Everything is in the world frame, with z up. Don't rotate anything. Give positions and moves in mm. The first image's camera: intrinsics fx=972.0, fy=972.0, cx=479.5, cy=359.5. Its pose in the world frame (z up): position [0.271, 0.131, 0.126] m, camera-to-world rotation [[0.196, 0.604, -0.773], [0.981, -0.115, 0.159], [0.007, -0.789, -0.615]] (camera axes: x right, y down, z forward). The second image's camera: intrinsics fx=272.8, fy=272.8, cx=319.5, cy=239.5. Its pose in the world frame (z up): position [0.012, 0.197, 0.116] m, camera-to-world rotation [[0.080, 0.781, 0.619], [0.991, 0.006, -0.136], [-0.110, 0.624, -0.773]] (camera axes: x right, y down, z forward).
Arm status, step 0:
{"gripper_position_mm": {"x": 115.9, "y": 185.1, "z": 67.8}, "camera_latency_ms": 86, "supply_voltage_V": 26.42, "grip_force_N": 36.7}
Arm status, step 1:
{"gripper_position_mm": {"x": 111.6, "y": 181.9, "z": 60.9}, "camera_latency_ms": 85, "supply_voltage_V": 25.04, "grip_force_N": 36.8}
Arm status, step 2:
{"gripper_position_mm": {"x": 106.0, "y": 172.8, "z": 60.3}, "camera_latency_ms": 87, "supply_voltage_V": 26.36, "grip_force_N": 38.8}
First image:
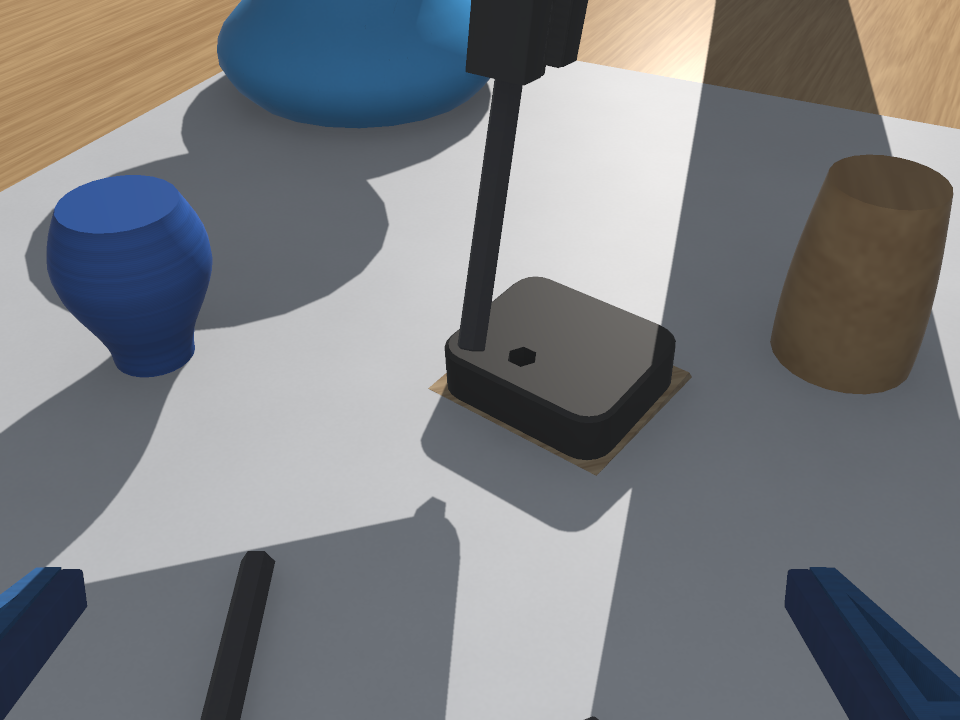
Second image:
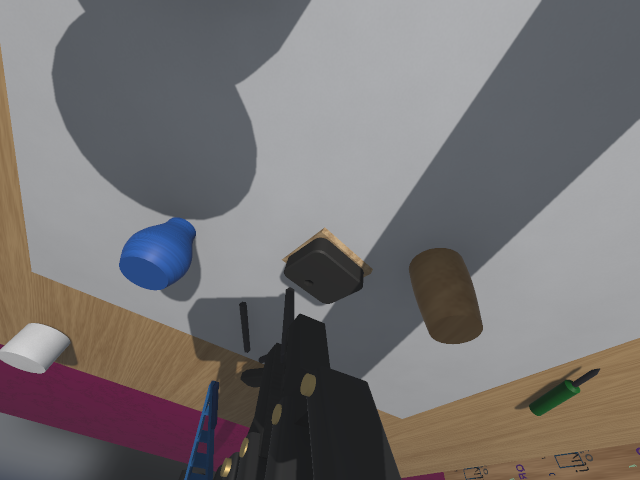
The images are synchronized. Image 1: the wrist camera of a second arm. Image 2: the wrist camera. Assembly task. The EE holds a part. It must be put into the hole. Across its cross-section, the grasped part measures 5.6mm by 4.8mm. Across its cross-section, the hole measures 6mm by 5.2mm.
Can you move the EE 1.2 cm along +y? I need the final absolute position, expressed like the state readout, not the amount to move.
{"x": 106.0, "y": 184.8, "z": 60.3}
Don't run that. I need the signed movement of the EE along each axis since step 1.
{"x": -5.6, "y": -9.1, "z": -0.6}
